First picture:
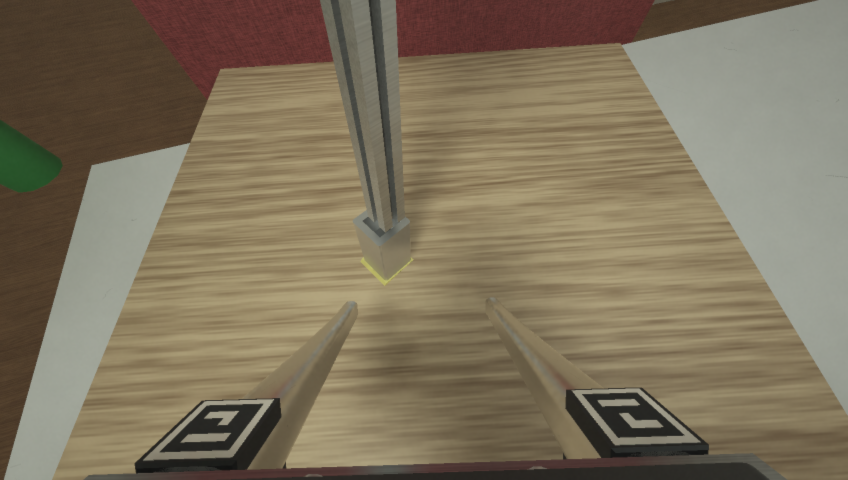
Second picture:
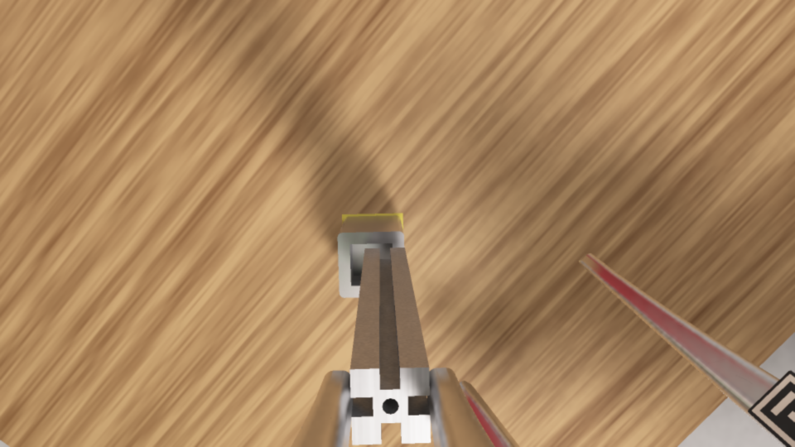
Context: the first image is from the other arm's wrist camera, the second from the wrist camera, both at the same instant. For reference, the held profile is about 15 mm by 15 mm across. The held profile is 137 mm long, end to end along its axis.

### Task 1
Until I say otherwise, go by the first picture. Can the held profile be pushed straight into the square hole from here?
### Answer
No. Shift the held profile 3.4 mm left and 4.1 mm away from the camera. Then push it straight in.

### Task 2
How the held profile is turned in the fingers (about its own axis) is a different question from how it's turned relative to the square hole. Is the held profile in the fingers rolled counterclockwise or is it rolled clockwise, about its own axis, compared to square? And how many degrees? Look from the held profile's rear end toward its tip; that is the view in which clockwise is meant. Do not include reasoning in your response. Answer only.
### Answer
0°
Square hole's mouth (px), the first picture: [381, 221]
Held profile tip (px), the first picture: [386, 216]
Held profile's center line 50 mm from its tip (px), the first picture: [377, 150]
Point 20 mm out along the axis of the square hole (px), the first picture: [377, 200]
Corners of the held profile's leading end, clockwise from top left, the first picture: [368, 216], [387, 202], [405, 217], [385, 232]
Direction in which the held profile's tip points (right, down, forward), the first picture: [-0.03, 0.51, 0.86]
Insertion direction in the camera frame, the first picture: [-0.03, 0.51, 0.86]
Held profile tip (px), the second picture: [385, 267]
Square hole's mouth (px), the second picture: [371, 264]
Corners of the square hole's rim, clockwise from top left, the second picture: [349, 244], [392, 243], [393, 285], [351, 286]
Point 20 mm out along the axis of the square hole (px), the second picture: [370, 275]
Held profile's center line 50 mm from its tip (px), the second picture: [386, 299]
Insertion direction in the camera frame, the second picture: [-0.02, -0.14, 0.99]
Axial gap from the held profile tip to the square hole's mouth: 9.2 mm
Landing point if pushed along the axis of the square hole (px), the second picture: [385, 263]
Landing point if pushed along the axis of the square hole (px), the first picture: [387, 225]

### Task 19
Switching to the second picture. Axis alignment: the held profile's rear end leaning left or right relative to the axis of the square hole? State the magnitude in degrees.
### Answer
0°
